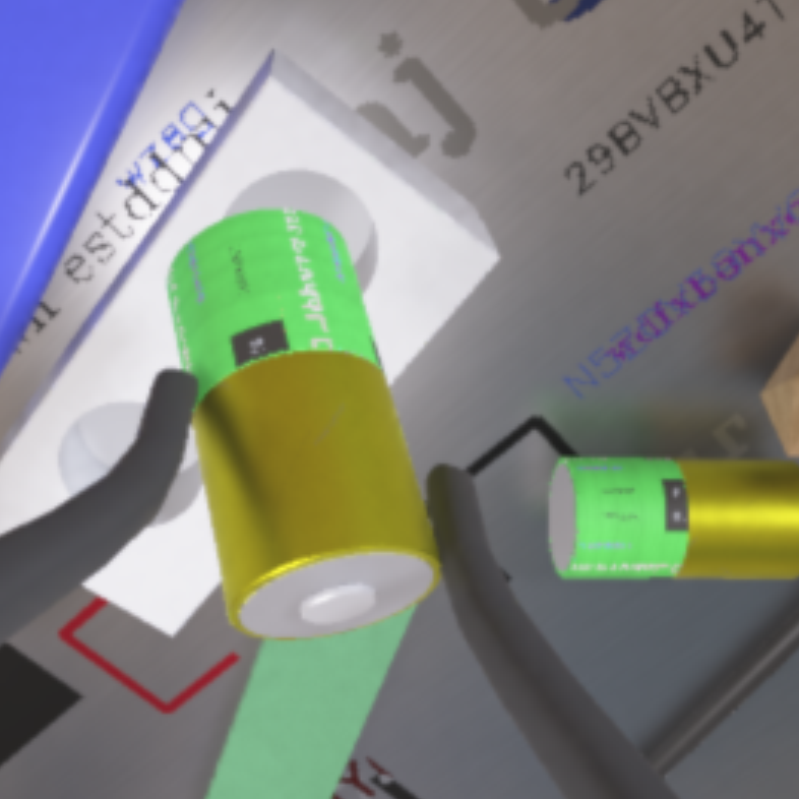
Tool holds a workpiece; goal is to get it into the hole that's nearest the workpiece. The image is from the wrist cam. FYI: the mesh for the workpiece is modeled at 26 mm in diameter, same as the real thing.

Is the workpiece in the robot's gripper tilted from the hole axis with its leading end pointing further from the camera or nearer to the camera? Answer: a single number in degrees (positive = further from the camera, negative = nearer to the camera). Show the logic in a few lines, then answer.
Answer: If it were straight, the workpiece would be seen about 19° from end-on
It's seen about 51° from end-on
Its tail end leans 51 - 19 = 32° further from the camera, so its leading end points nearer to the camera
=> -32
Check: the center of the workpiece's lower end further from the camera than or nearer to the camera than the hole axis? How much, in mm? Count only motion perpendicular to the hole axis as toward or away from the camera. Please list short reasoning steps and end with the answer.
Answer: Leading end at (258, 272), hole at (297, 251)
Gap along the axis ≈ 32.2 mm
Pushed straight in, it lands at (265, 209)
Its miss has a component of 39.7 px nearer to the camera
Scale that way ≈ 5.84 px/mm
Offset = 39.7 / 5.84 = 6.8 mm
=> nearer, 6.8 mm
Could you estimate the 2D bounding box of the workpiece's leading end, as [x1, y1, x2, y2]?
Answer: [166, 206, 348, 330]
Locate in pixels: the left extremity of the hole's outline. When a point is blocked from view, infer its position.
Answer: (216, 245)
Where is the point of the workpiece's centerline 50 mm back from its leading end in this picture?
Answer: (337, 598)
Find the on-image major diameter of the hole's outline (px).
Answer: 162 px
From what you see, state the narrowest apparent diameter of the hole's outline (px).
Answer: 157 px
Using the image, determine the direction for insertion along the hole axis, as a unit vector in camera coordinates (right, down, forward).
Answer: [-0.01, -0.49, 0.87]
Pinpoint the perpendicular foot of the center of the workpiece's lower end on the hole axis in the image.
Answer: (296, 320)
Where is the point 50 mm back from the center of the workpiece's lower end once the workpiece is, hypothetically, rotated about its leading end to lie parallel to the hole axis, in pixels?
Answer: (240, 437)
